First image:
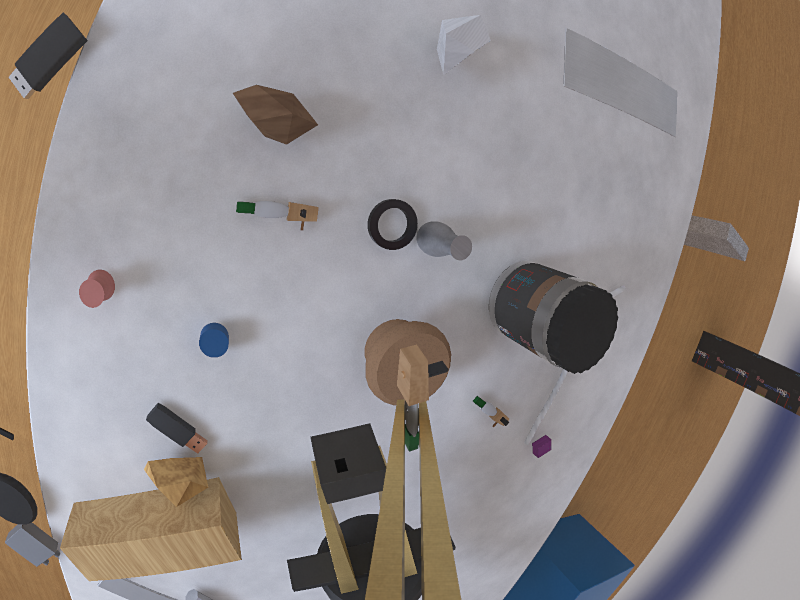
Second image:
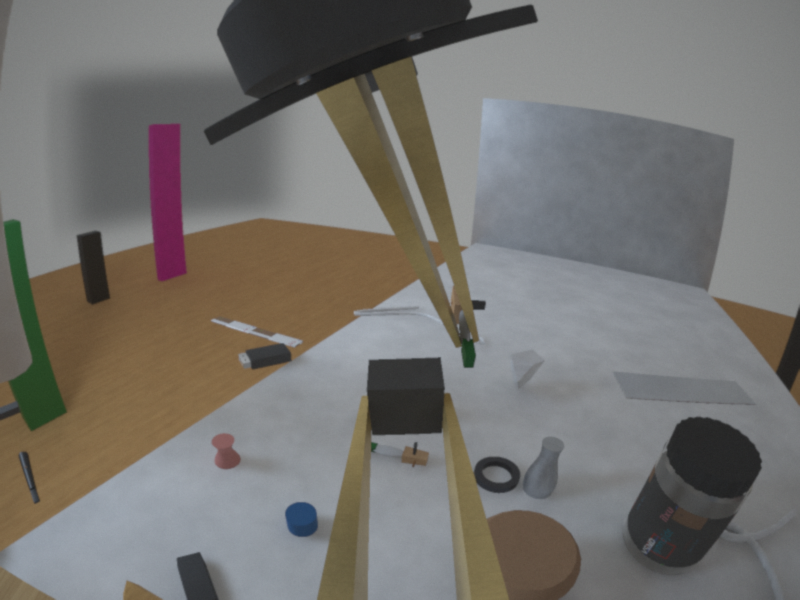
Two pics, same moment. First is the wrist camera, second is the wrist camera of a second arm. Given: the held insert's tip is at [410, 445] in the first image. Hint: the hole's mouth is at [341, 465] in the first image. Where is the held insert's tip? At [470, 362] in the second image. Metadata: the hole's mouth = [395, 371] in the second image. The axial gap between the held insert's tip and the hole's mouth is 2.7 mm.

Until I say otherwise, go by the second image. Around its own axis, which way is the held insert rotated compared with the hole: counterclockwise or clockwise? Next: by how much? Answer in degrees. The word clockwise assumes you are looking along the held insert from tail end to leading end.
counterclockwise, 5°
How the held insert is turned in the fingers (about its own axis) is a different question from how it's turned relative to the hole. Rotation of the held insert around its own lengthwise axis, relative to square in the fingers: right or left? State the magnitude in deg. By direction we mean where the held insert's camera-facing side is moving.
right, 23°
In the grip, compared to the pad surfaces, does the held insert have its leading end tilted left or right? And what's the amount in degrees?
left, 2°
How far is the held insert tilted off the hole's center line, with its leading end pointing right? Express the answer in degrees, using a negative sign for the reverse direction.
-2
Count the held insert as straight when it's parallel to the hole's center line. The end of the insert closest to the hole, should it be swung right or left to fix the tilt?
It should be swung right.
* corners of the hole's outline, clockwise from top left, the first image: [334, 460], [344, 457], [348, 470], [337, 473]
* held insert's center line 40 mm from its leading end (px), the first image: [413, 374]
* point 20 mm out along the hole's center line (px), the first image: [333, 434]
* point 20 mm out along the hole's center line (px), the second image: [395, 339]
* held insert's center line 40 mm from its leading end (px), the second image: [459, 303]
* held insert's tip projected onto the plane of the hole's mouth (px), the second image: [471, 367]
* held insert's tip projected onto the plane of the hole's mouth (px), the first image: [410, 449]
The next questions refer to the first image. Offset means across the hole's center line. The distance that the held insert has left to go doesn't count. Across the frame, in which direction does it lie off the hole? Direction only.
right
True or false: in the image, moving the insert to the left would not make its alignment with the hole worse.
True
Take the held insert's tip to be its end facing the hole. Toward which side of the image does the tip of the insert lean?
Left
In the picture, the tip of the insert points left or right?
left
